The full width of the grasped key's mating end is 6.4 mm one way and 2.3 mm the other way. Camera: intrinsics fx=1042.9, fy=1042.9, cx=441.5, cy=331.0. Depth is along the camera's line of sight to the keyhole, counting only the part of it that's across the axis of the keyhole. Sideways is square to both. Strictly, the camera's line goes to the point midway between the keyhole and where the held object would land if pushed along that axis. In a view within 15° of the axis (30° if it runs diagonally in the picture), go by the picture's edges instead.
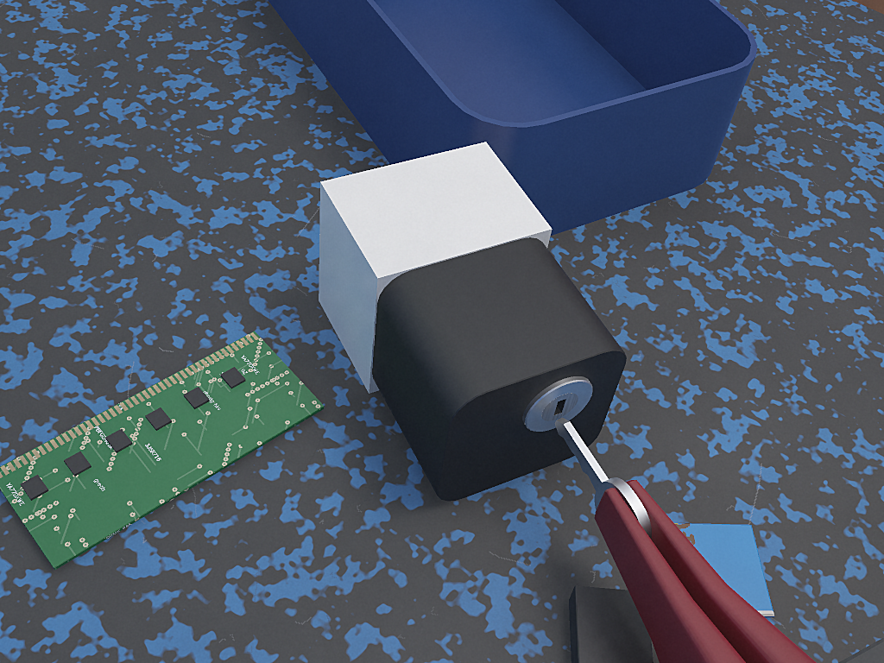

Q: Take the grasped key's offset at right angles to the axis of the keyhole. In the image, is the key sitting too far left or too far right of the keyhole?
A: Left
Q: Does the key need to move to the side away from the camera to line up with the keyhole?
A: No
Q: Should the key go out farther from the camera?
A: No
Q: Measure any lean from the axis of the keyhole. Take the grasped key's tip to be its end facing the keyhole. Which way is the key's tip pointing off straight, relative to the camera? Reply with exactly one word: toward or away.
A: toward
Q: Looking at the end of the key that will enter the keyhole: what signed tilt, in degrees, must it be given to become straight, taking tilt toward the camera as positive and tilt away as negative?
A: -5°
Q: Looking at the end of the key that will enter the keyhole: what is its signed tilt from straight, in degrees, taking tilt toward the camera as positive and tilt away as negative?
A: 5°
